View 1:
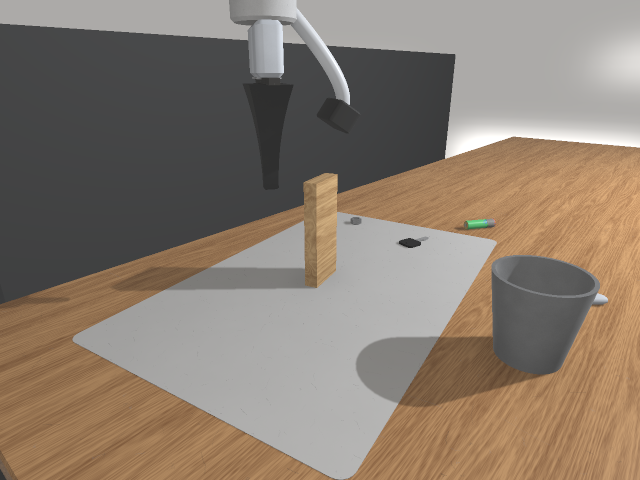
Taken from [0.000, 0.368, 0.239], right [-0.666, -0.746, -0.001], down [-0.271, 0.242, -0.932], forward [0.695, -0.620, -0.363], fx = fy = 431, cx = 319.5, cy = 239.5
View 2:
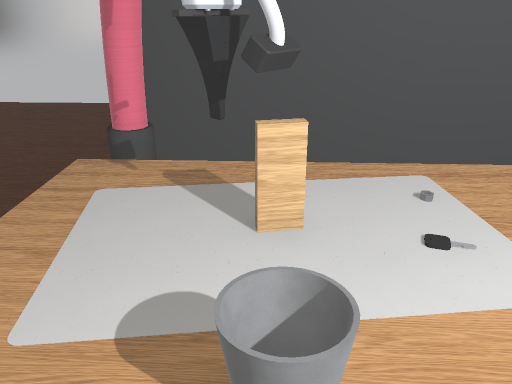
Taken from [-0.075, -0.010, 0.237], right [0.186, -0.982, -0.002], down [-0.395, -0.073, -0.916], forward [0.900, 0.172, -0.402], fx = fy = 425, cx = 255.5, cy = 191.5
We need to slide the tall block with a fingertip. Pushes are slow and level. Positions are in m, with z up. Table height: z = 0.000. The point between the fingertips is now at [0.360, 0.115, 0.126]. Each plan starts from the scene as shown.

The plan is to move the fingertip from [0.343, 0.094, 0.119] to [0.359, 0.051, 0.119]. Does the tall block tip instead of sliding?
Yes.

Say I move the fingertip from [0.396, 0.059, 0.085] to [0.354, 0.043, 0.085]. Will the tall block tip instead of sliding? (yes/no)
yes

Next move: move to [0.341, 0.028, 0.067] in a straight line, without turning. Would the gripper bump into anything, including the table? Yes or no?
Yes
